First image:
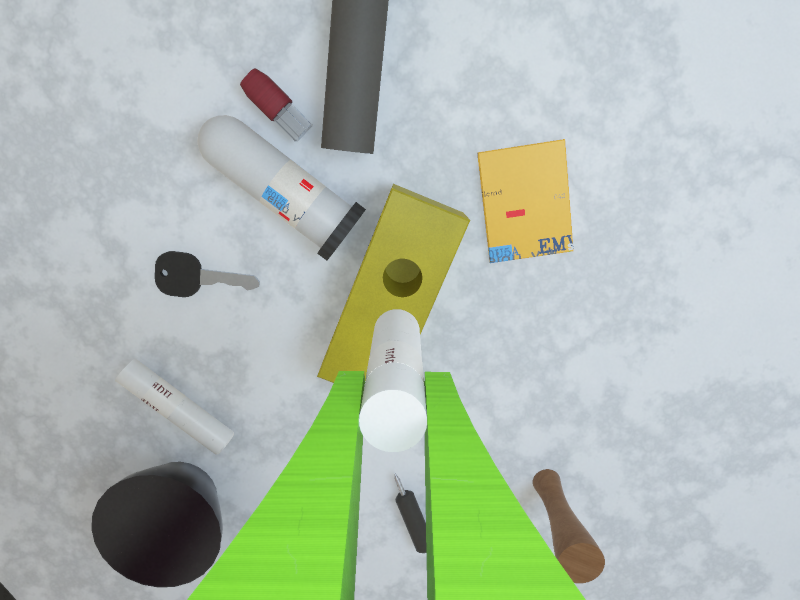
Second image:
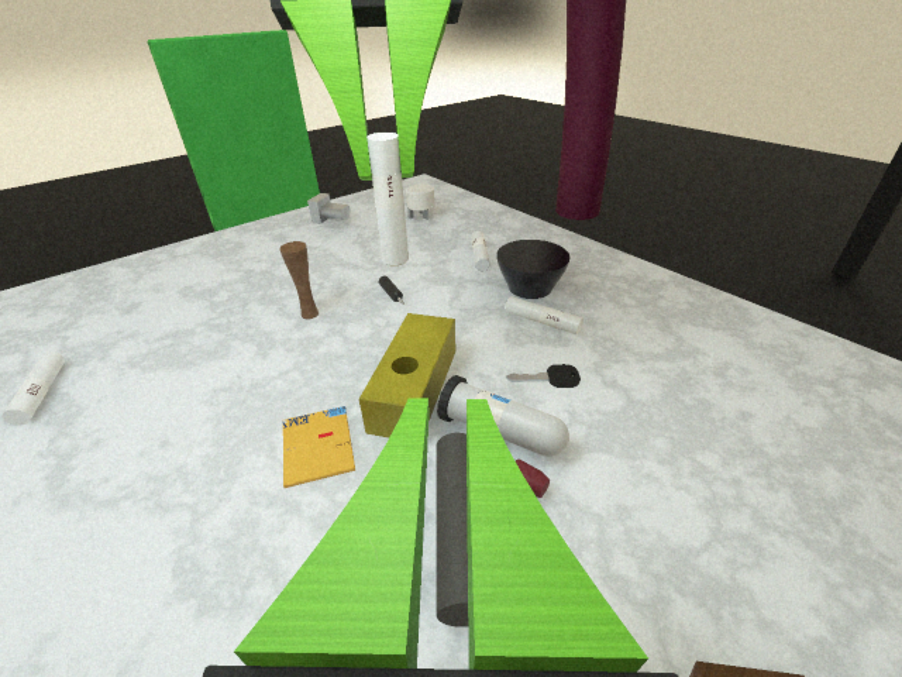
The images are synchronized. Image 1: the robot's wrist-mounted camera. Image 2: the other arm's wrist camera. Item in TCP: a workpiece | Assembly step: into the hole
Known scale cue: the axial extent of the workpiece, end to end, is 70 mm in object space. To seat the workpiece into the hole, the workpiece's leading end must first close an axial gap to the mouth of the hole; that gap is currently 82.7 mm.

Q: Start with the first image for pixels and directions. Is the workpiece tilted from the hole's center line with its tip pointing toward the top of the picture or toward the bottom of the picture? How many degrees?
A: 0°
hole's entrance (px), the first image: x=402, y=278
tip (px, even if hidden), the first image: x=396, y=330
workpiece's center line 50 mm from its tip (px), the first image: x=394, y=386
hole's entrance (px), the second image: x=404, y=365
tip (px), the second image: x=395, y=260
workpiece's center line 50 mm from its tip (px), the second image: x=386, y=176
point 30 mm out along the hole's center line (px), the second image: x=401, y=331
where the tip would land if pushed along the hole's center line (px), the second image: x=407, y=364
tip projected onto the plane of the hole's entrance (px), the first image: x=399, y=278
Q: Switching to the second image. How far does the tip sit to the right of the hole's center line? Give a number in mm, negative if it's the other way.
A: 1.7
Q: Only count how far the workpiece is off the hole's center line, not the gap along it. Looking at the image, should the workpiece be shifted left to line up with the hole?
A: Yes
